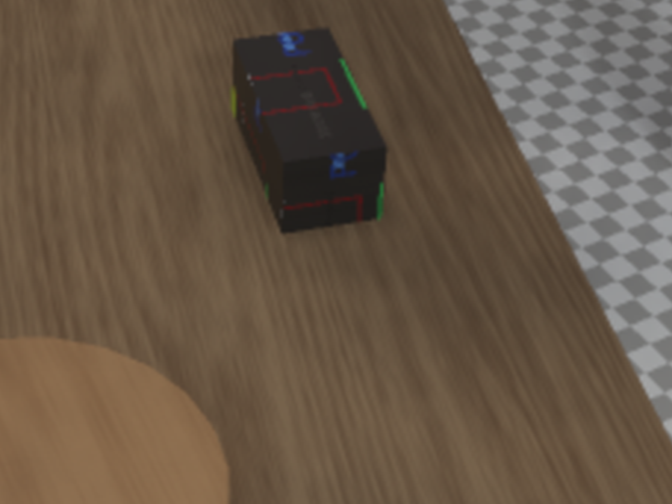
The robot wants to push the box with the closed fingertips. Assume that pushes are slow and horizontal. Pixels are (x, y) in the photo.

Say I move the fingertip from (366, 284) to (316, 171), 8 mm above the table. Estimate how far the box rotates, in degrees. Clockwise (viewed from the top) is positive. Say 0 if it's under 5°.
0
